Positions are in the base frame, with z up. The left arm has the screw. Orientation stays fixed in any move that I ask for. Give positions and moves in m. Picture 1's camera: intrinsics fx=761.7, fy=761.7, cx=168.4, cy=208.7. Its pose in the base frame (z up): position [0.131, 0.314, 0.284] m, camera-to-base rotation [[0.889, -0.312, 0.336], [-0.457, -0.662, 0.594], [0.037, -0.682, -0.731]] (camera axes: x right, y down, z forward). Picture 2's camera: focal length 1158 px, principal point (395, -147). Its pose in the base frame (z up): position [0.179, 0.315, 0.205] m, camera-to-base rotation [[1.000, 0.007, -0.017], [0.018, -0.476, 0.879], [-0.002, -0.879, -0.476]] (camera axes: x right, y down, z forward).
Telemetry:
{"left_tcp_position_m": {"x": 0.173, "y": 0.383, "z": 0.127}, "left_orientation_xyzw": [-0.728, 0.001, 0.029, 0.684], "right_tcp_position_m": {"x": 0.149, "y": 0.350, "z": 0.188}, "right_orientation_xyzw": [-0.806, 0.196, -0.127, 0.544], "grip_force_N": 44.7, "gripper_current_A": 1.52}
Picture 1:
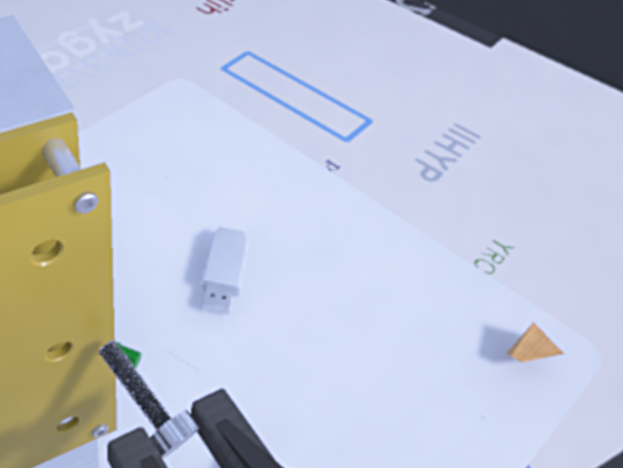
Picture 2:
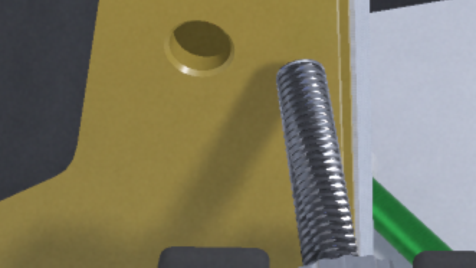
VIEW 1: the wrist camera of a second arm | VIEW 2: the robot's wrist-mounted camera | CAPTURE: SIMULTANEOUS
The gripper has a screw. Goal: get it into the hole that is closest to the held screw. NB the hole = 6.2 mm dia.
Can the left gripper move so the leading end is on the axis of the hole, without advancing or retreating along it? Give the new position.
{"x": 0.163, "y": 0.383, "z": 0.128}
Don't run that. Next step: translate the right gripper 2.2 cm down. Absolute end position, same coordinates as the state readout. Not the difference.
{"x": 0.149, "y": 0.350, "z": 0.166}
